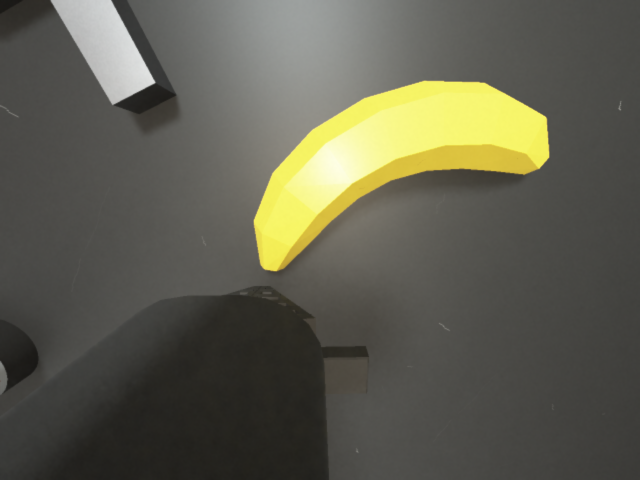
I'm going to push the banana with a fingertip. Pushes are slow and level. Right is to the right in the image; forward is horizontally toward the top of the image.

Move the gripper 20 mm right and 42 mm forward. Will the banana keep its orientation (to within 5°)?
No
